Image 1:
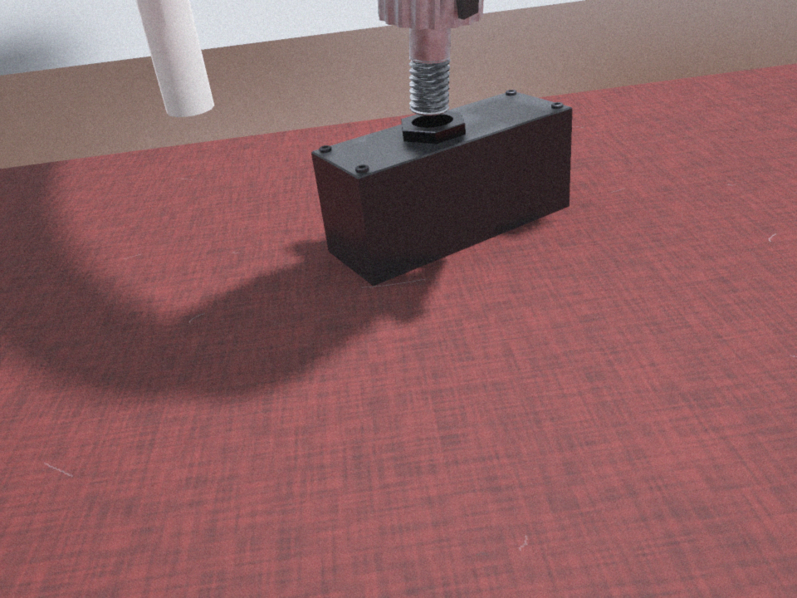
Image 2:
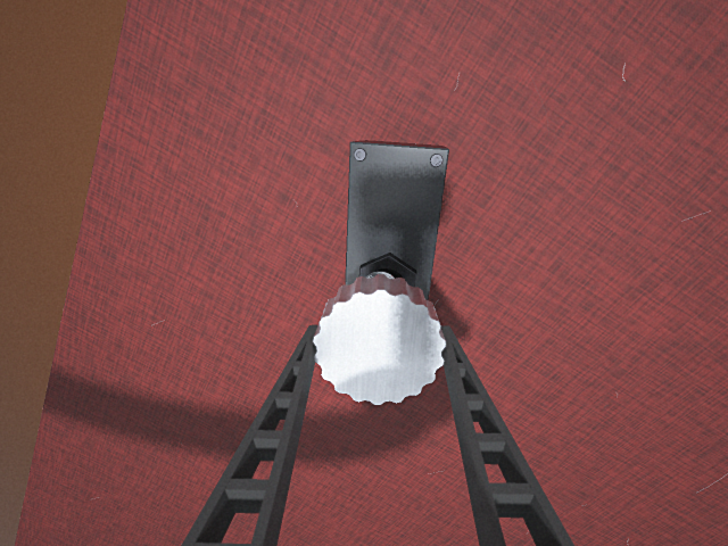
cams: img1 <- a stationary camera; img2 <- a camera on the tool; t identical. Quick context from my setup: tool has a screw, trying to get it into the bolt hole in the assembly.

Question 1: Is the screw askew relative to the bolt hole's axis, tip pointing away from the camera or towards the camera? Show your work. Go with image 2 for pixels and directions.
Tip at [379, 288]
50 mm back along its center line: [379, 336]
If it were straight, that would be at [365, 339]
The difference has a component of 5.5 px towards the camera
At about 2.17 px/mm, that's 5.5 / 2.17 = 2.5 mm
Its back end leans asin(2.5 / 50) = 3° that way, so its tip points away from the camera
Answer: away
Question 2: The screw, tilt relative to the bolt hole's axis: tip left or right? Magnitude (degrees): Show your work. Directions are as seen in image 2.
Tip at [379, 288]
50 mm back along its center line: [379, 336]
If it were straight, that would be at [365, 339]
The difference has a component of 12.3 px right
At about 2.56 px/mm, that's 12.3 / 2.56 = 4.8 mm
Its back end leans asin(4.8 / 50) = 6° that way, so its tip points left
Answer: 6° left
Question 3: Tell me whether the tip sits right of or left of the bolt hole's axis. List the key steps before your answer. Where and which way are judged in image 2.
Tip at [379, 288], bolt hole at [386, 286]
Gap along the axis ≈ 4.9 mm
Pushed straight in, it lands at [380, 284]
Its miss has a component of 6.4 px left
Scale that way ≈ 1.86 px/mm
Offset = 6.4 / 1.86 = 3.4 mm
Answer: left
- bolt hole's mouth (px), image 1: [432, 120]
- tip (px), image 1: [429, 109]
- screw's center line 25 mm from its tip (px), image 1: [429, 57]
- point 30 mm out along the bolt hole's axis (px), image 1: [427, 58]
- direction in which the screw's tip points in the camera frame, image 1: [0.02, 0.81, 0.59]
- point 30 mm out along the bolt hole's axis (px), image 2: [380, 312]
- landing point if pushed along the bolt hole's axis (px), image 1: [430, 118]
